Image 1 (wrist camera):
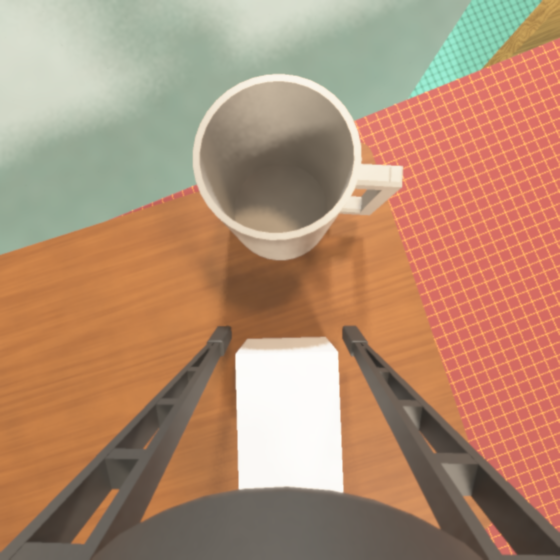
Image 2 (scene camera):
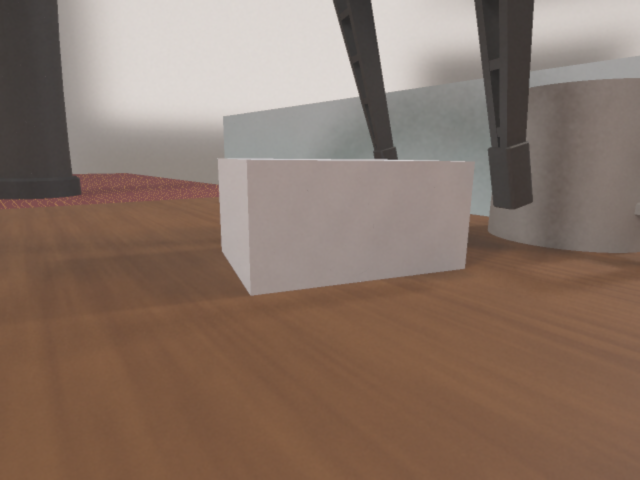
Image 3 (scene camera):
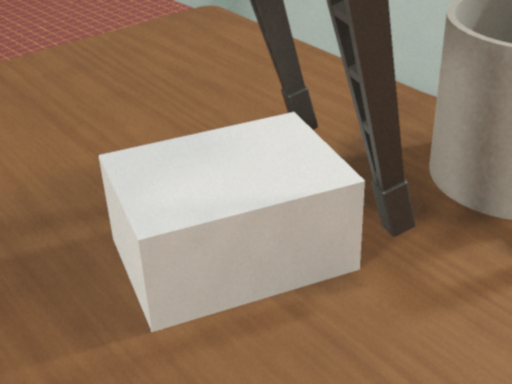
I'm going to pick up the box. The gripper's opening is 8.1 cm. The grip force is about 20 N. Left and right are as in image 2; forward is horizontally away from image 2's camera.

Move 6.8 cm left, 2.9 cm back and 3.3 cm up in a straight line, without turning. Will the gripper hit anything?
No
